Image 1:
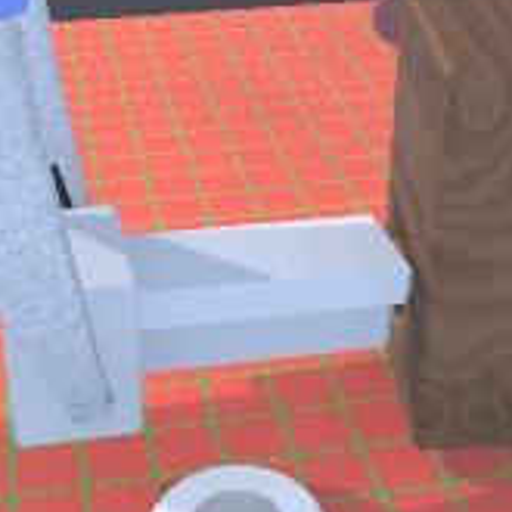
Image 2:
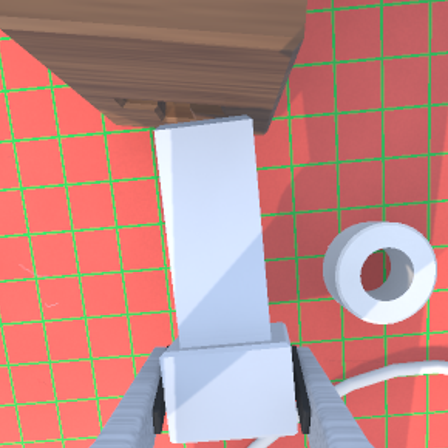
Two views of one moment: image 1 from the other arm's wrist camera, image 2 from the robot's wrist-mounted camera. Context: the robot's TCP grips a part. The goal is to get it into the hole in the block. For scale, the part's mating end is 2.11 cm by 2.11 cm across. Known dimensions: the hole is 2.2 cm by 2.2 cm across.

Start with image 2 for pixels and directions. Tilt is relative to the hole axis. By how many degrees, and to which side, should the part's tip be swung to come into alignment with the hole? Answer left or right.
9 degrees, right
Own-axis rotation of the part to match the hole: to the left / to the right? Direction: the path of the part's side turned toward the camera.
right
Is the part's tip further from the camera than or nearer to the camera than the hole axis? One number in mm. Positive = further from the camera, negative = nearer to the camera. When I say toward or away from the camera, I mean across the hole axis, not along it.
-4
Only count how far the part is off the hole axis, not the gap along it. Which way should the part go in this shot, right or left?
It should go left.
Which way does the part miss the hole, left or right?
right
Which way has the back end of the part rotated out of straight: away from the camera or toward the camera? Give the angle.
Toward the camera, 3°
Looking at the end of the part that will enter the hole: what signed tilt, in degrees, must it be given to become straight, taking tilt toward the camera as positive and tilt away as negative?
3°
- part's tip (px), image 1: (390, 288)
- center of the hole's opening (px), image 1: (400, 278)
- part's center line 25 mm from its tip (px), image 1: (261, 301)
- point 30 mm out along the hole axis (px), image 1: (247, 284)
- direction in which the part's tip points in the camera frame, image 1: [0.97, -0.09, 0.22]
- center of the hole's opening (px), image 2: (175, 113)
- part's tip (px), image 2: (207, 129)
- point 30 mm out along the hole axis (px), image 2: (170, 242)
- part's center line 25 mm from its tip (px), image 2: (218, 238)
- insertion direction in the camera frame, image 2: [0.07, -0.97, -0.22]
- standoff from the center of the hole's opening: 3 mm
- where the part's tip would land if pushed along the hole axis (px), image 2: (208, 113)
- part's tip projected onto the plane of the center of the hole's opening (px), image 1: (409, 288)
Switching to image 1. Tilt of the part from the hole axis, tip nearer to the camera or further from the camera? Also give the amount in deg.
9 deg further
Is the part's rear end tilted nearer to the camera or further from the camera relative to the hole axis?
nearer
